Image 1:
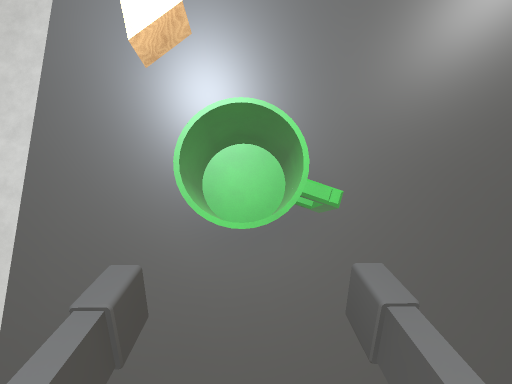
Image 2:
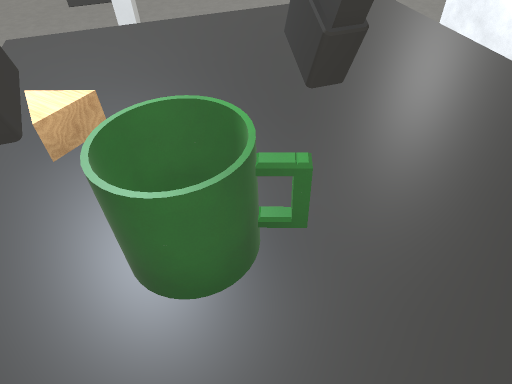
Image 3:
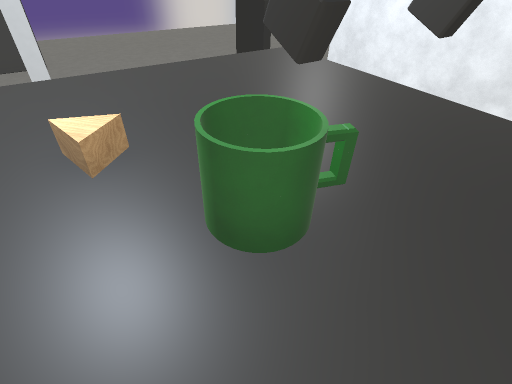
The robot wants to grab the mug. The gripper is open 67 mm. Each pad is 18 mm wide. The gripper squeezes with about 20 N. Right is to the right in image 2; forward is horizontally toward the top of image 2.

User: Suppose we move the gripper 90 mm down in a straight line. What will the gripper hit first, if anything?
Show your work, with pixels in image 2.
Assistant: Path of the gripper's tip: (167, 79) to (211, 278)
Height above the table: 136 mm to 47 mm
Nothing is in the way.
Answer: Nothing
